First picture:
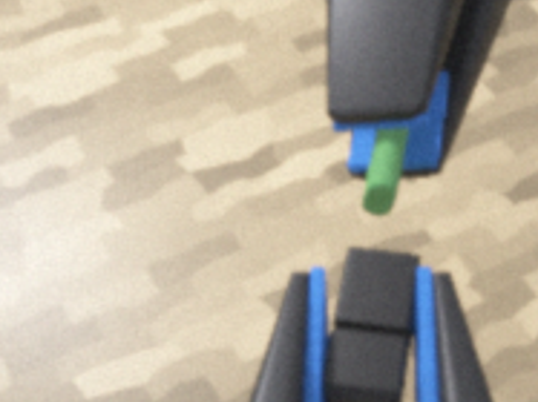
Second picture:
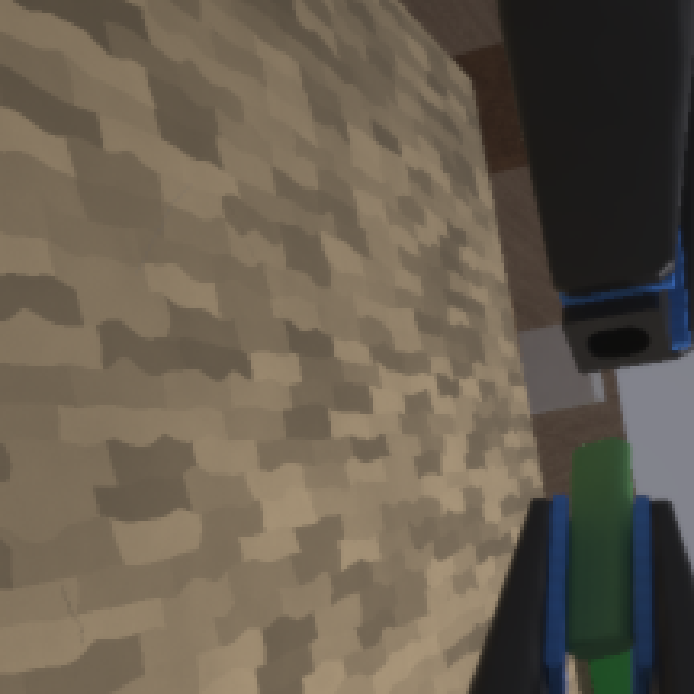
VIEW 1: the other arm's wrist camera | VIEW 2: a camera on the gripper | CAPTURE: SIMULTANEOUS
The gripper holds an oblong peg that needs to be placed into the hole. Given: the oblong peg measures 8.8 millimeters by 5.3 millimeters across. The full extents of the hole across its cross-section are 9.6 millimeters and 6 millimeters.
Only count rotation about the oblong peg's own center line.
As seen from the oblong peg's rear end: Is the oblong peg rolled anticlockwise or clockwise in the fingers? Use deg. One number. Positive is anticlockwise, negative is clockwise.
27
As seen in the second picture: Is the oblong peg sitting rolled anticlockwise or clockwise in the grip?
Anticlockwise
